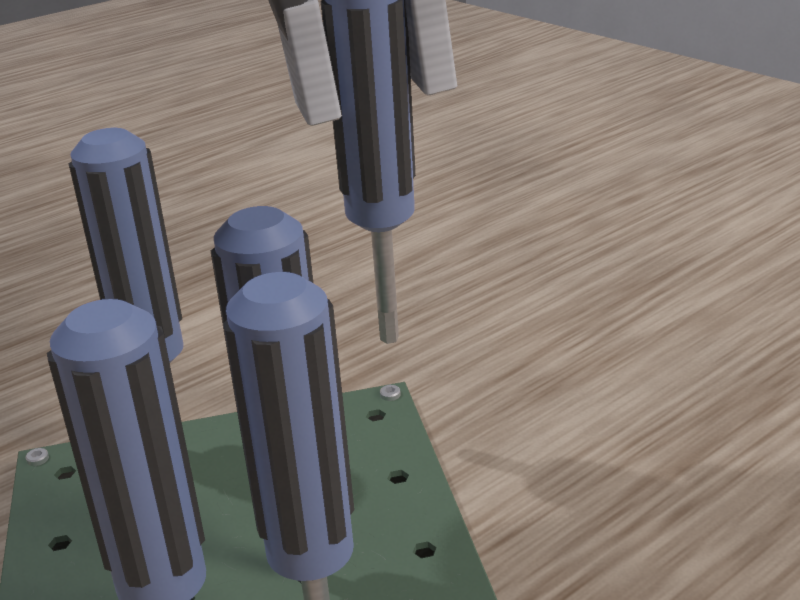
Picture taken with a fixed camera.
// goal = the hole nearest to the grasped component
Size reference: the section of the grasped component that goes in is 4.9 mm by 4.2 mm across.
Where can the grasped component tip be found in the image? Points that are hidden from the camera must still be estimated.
[389, 338]
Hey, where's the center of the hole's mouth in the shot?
[375, 415]
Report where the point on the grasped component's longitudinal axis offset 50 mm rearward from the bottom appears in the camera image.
[376, 162]
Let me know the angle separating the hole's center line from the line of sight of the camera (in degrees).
54°
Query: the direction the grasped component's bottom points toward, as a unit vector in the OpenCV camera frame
[0.05, 0.81, 0.59]
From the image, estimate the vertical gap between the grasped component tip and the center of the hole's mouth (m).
0.0271 m
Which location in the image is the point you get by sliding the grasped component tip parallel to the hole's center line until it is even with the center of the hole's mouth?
[395, 425]
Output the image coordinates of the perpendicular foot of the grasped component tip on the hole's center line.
[368, 329]
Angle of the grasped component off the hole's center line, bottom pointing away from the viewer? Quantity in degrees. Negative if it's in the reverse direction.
6
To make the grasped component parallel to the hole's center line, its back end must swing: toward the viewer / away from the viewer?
away
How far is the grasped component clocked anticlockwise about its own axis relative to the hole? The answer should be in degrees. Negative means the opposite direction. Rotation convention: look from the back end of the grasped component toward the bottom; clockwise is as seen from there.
2
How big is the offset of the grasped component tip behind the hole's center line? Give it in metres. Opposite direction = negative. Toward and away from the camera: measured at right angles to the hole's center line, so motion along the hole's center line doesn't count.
-0.0052
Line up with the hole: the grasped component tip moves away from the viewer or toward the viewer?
away
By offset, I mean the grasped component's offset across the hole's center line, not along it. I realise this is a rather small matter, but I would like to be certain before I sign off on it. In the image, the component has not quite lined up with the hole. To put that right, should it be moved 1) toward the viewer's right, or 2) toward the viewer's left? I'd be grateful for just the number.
2
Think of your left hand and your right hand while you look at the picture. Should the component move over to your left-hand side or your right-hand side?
It should move over to the left-hand side.
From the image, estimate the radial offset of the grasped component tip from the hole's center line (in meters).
0.0073 m
